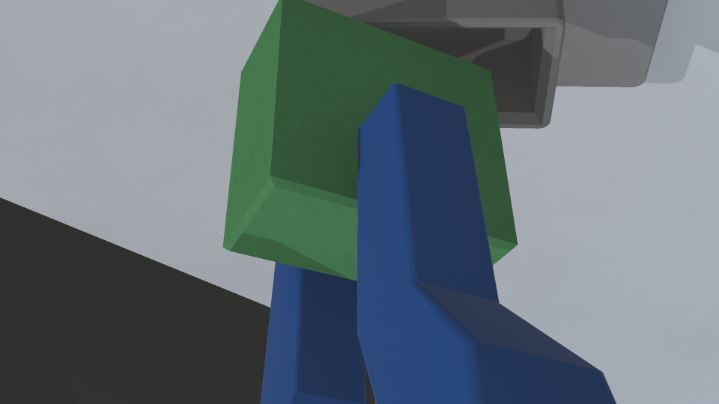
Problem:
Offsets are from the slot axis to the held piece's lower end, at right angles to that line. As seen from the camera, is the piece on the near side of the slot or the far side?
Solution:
near
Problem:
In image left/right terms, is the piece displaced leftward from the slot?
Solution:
Yes
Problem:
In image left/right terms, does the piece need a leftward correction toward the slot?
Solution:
No
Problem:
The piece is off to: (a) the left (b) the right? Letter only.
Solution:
a
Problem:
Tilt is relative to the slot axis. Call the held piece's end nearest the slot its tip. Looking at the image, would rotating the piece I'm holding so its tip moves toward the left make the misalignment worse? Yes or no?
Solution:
Yes
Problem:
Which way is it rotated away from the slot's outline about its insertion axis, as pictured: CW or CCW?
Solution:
CW
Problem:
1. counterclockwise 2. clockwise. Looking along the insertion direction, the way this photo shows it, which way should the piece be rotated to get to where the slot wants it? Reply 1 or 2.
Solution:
1
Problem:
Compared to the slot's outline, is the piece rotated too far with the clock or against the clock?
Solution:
with
